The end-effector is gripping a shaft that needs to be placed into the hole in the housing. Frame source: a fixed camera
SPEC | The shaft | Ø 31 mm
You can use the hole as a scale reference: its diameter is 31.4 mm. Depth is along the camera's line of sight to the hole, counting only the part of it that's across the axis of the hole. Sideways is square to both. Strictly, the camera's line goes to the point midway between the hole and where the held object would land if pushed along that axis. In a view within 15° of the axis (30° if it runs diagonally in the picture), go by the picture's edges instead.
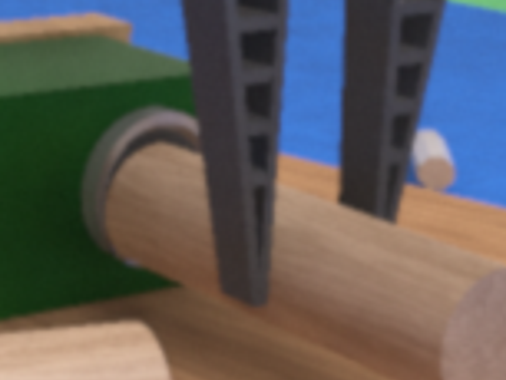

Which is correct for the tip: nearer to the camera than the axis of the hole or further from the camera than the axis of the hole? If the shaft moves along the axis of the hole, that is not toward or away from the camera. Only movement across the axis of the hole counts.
Nearer
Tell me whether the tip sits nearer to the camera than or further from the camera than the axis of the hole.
Nearer
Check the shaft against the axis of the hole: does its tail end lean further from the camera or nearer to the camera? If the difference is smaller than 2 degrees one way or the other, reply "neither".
neither
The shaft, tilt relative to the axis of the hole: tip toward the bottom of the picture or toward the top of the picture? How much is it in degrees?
0 degrees
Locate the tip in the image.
[154, 203]
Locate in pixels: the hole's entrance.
[160, 190]
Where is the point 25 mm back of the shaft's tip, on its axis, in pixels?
[217, 229]
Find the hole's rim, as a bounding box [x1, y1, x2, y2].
[111, 130, 207, 249]
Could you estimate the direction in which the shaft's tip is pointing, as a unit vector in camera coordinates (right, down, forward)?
[-0.52, -0.14, 0.84]
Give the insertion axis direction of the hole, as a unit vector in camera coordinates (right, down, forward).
[-0.52, -0.14, 0.85]
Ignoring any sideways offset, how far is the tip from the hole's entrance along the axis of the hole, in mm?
3.0 mm
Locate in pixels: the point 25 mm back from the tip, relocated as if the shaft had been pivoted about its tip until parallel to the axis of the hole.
[216, 229]
